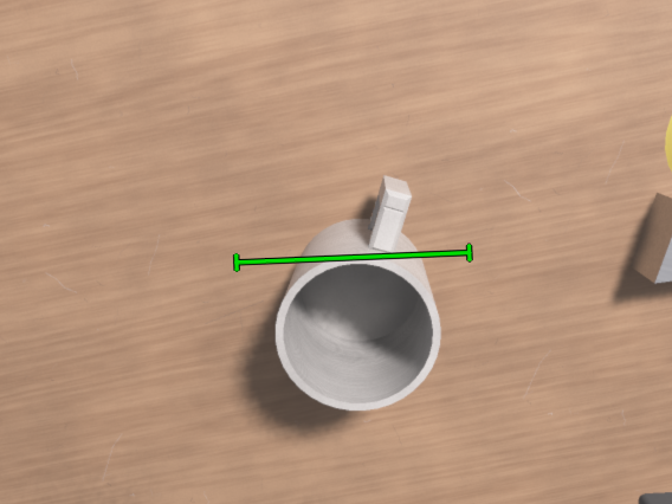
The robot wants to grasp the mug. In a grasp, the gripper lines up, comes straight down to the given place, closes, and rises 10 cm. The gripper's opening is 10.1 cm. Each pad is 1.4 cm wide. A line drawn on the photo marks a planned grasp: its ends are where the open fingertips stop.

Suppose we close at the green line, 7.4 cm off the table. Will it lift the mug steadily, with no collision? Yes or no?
No
